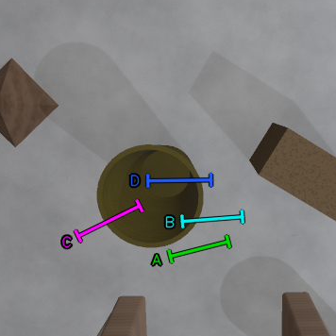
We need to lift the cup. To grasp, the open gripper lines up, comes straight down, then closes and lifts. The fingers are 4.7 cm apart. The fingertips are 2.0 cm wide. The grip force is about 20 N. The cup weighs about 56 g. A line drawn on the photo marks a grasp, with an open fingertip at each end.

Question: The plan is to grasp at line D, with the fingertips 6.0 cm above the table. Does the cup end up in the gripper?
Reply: Yes
